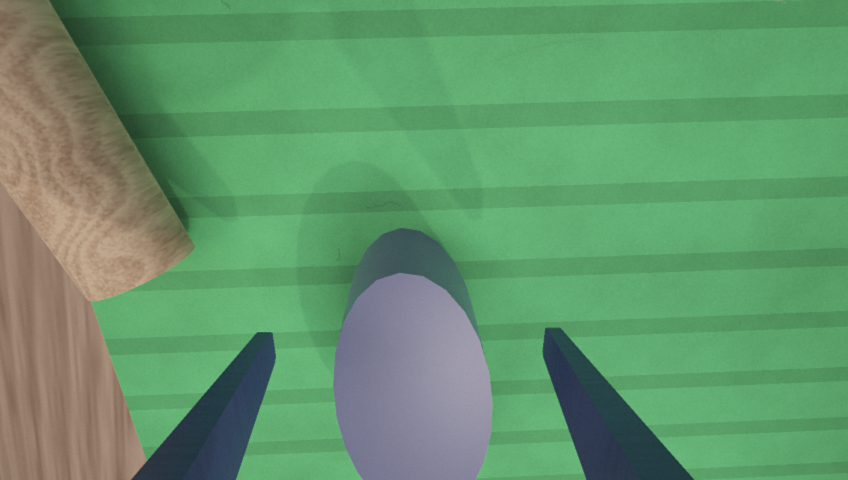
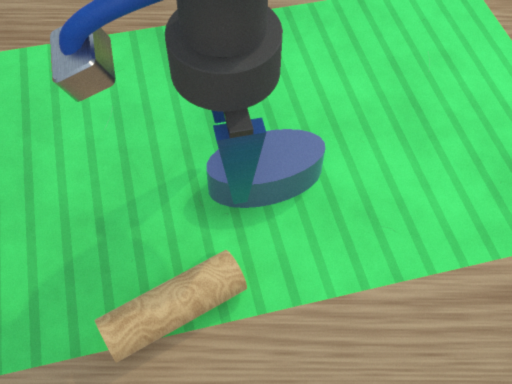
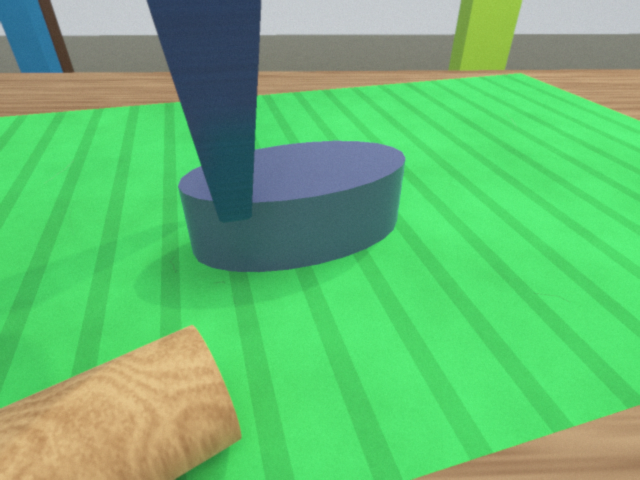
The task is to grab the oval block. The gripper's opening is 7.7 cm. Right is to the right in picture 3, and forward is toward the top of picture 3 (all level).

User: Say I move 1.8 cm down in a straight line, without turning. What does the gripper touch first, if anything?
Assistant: Nothing
